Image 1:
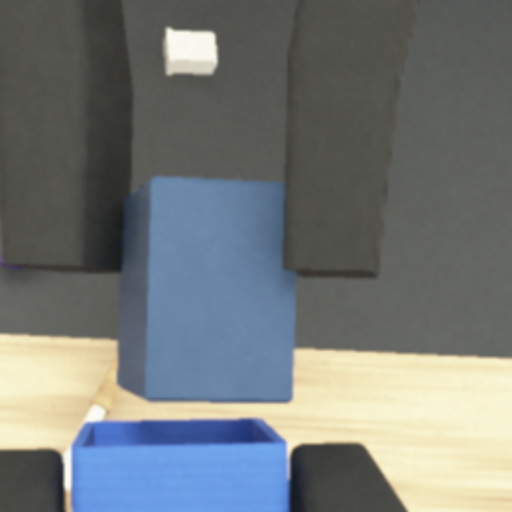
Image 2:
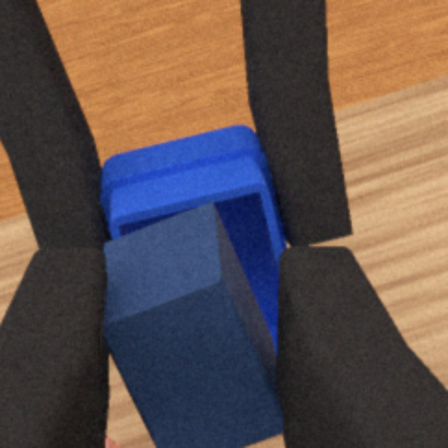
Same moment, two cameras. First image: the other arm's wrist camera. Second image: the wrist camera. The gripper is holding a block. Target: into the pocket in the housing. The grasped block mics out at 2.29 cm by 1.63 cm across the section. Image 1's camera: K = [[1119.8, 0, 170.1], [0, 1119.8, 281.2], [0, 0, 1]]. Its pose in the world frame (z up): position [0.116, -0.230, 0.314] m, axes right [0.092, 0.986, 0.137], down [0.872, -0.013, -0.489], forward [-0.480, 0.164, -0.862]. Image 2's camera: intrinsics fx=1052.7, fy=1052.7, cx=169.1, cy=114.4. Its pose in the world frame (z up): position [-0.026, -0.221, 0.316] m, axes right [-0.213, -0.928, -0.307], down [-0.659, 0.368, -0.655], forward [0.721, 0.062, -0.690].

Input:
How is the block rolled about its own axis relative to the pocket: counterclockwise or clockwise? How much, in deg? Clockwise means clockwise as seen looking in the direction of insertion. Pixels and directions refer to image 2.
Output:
9° counterclockwise
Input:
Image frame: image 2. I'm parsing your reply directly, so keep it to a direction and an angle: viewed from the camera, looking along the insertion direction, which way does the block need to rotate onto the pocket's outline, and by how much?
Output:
clockwise 9°
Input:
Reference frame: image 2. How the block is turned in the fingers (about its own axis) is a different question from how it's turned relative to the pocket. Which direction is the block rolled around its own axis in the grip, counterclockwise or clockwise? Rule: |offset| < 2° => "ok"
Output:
counterclockwise
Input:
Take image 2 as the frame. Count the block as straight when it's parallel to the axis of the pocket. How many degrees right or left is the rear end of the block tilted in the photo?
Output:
3° left.
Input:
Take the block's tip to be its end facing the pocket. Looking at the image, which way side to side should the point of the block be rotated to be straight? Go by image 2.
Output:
Left
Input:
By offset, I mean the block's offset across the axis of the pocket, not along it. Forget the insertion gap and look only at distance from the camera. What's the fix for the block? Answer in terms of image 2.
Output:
Move it away from the camera.
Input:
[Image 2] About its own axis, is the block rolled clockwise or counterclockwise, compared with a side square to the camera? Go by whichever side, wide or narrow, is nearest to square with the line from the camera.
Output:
counterclockwise
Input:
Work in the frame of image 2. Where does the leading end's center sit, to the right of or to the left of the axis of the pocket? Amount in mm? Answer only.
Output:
2.8 mm left
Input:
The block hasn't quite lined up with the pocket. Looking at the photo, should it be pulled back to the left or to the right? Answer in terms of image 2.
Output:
It should be pulled back to the right.
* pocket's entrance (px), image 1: (176, 431)
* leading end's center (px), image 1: (198, 395)
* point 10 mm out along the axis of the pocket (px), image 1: (174, 348)
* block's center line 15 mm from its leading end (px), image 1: (201, 267)
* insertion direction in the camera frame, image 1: [0.02, 1.00, -0.03]
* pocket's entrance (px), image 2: (210, 293)
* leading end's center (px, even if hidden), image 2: (189, 289)
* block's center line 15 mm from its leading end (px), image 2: (192, 342)
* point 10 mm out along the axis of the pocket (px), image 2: (216, 325)
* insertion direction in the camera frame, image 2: [-0.05, -0.28, 0.96]
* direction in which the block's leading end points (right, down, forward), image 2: [0.00, -0.29, 0.96]
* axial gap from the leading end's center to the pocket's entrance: 4.5 mm
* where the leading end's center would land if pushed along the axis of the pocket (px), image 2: (187, 275)
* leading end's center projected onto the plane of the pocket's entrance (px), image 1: (198, 433)
